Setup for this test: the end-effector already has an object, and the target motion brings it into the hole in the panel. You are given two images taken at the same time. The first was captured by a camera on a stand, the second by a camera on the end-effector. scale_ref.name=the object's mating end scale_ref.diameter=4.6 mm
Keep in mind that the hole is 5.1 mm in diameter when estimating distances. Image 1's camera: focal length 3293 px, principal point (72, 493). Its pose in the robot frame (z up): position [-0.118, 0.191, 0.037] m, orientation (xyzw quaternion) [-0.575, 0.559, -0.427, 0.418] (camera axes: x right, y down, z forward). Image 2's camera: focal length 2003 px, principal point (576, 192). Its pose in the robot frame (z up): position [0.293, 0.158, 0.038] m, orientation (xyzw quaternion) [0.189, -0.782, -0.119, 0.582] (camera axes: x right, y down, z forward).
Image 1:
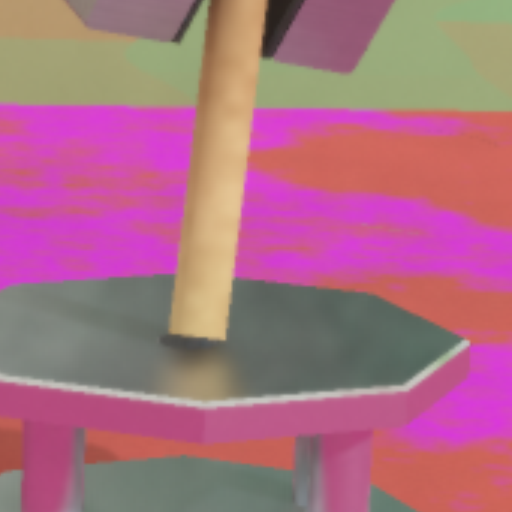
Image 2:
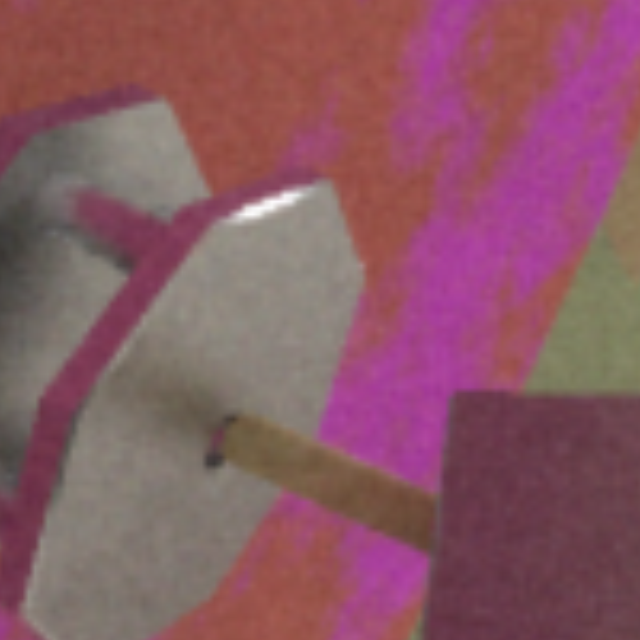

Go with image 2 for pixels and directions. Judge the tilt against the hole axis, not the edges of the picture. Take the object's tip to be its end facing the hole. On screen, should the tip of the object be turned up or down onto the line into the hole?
up
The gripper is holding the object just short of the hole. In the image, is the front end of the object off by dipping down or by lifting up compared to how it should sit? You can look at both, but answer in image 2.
down
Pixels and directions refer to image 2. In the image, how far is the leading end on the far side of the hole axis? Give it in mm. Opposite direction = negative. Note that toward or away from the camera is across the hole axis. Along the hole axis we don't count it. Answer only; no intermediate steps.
1.0
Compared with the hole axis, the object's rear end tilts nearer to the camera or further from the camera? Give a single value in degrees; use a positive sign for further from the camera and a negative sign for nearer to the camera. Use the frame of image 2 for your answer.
-13.4
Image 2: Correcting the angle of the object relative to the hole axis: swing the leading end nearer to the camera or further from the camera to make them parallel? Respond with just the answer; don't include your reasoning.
Nearer
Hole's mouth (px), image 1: (187, 341)
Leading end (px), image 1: (197, 336)
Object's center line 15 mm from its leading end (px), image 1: (219, 150)
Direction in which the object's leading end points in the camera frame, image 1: [-0.12, 0.99, 0.07]
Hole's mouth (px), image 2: (224, 441)
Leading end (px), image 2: (240, 438)
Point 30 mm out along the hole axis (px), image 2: (539, 612)
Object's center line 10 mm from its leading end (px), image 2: (334, 480)
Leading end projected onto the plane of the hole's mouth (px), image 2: (234, 434)
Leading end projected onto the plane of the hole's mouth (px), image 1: (196, 344)
